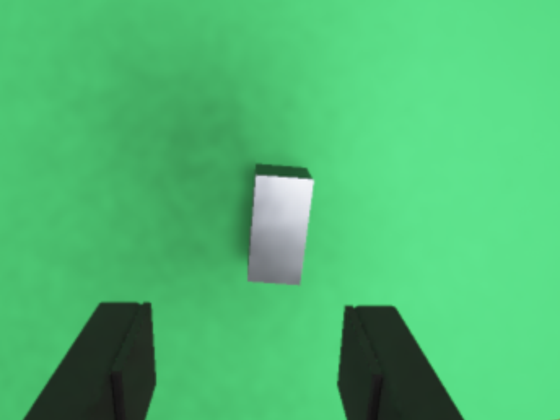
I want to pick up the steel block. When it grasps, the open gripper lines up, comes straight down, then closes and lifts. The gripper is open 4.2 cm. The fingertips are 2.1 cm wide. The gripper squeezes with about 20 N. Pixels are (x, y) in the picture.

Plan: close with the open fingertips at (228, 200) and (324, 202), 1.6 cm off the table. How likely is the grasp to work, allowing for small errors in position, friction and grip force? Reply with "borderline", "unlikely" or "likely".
likely
